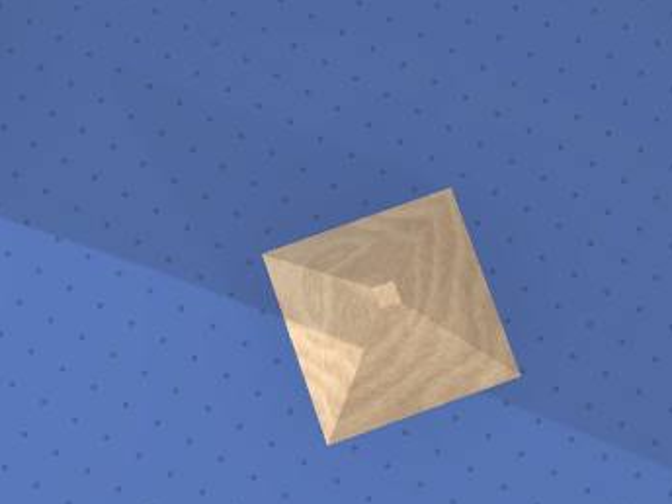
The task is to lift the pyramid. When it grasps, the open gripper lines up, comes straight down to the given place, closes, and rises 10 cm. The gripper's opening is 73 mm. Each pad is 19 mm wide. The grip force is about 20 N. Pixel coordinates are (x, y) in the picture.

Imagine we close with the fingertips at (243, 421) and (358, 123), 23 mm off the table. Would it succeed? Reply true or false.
false
